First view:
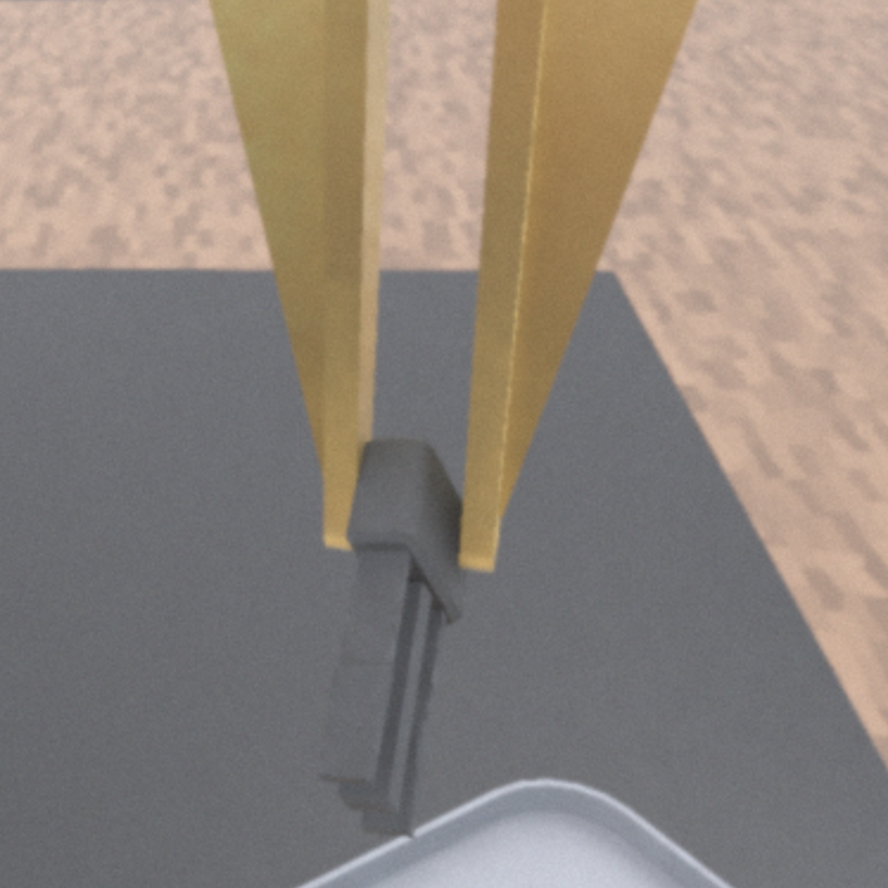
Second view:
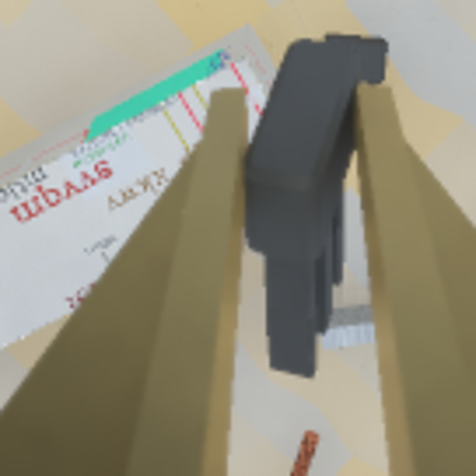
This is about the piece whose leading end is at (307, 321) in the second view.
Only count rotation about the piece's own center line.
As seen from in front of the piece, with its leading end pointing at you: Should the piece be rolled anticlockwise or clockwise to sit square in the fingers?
clockwise
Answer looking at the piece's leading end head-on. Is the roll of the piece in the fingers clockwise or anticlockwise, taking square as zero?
anticlockwise
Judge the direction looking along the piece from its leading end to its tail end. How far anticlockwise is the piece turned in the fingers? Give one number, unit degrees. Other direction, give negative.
16.1
